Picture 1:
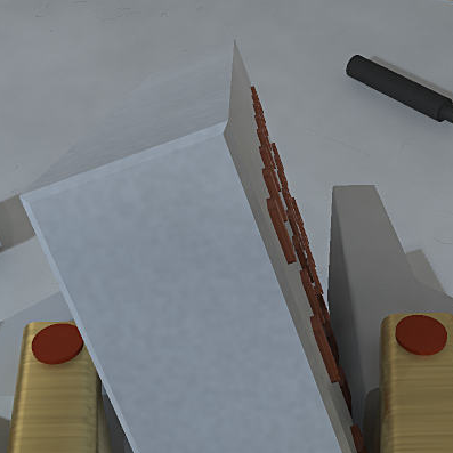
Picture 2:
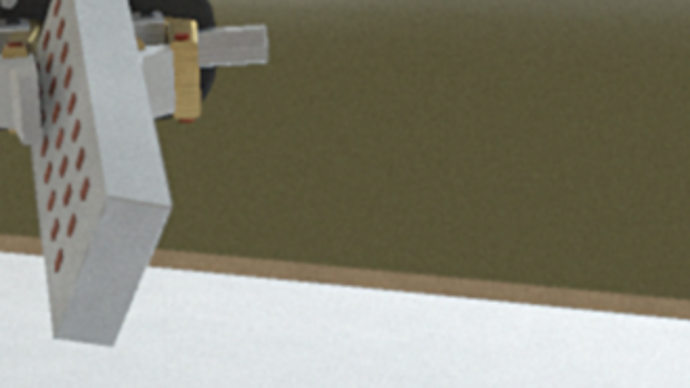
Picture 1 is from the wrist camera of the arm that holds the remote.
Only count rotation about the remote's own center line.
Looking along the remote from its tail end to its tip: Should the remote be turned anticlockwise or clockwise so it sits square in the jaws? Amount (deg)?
Clockwise, 18 deg
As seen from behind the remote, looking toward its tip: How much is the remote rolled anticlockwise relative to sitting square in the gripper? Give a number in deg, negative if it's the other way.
18
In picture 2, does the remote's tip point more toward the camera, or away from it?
Toward
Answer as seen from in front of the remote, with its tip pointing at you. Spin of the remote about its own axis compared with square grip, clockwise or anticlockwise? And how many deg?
Clockwise, 18 deg
